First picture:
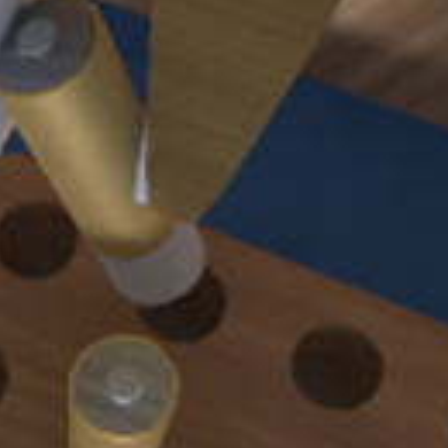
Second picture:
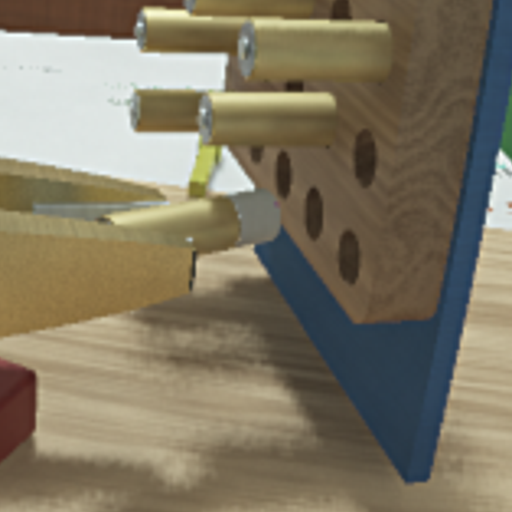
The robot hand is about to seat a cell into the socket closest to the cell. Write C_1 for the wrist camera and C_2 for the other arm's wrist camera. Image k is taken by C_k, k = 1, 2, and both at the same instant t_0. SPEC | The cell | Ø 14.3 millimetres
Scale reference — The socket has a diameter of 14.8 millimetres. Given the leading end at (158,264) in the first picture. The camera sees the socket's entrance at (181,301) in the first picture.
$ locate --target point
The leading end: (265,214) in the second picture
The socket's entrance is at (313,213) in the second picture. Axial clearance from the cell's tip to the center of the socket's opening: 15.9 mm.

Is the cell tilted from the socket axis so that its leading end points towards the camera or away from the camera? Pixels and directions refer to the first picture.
Towards
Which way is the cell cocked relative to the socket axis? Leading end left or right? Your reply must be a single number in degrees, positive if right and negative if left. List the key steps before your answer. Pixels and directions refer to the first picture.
Leading end at (158,264)
50 mm back along its center line: (40,42)
If it were straight, that would be at (199,76)
The difference has a component of 165.6 px left
At about 9.19 px/mm, that's 165.6 / 9.19 = 18.0 mm
Its rear end leans asin(18.0 / 50) = 21° that way, so its leading end points right
Answer: +21
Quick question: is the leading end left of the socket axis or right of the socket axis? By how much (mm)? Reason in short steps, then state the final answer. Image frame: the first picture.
Leading end at (158,264), socket at (181,301)
Gap along the axis ≈ 15.9 mm
Pushed straight in, it lands at (150,301)
Its miss has a component of 30.1 px left
Scale that way ≈ 6.06 px/mm
Offset = 30.1 / 6.06 = 5.0 mm
Answer: 5.0 mm left
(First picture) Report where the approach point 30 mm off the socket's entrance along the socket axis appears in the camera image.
(204,223)
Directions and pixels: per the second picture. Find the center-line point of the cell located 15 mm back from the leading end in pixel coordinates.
(220,223)
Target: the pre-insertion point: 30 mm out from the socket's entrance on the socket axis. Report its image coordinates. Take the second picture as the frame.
(208,215)
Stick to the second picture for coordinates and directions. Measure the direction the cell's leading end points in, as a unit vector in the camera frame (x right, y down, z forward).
[0.80, -0.08, 0.59]
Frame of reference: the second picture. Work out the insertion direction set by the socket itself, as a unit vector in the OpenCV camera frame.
[0.96, 0.02, 0.27]
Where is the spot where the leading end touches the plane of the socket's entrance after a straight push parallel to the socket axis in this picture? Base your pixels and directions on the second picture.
(320,213)
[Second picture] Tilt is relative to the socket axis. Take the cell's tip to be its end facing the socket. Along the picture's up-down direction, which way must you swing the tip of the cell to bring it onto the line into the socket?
Downward
